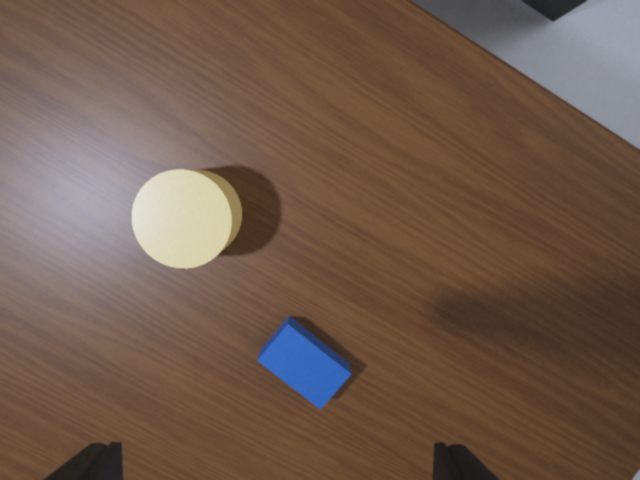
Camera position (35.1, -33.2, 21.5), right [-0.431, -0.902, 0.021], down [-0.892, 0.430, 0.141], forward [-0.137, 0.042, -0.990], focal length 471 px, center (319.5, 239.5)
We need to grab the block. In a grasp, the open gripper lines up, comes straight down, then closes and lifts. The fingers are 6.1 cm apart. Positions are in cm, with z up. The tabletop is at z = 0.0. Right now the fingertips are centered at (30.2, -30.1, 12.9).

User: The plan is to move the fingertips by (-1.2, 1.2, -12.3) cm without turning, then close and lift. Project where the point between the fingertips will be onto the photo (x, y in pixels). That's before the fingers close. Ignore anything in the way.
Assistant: (284, 335)

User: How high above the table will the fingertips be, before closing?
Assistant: 0.5 cm

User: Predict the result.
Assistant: It slips out as the fingers close.
